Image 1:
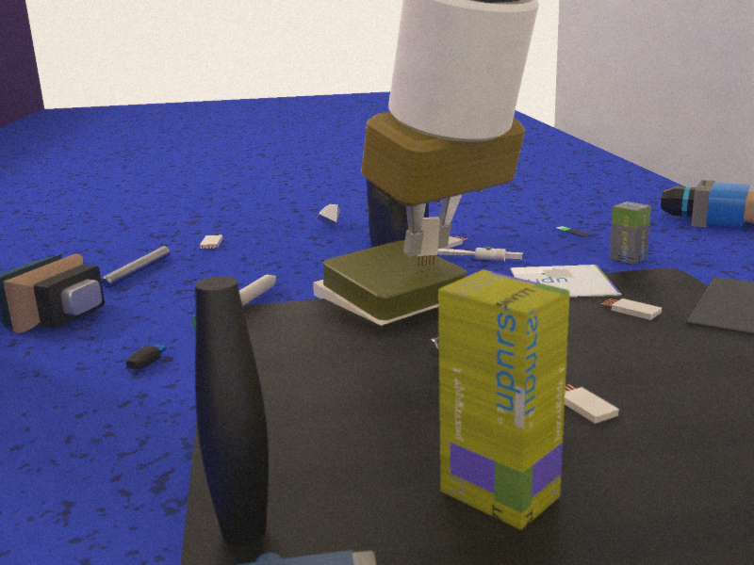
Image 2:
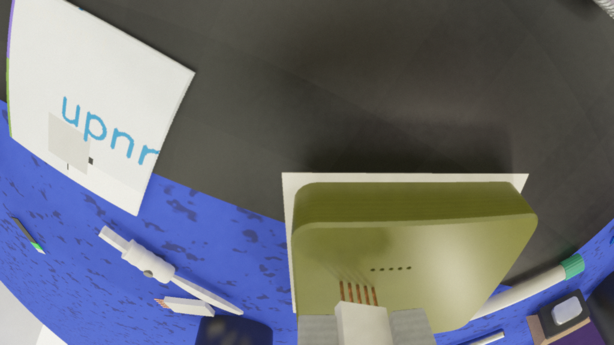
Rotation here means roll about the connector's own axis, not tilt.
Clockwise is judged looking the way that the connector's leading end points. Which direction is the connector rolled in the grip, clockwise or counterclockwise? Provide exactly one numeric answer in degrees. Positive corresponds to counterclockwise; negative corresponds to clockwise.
-21
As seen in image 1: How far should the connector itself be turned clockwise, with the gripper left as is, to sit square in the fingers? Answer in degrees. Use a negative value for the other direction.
-21
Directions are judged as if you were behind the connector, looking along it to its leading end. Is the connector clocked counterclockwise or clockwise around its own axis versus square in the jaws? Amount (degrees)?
clockwise, 21 degrees
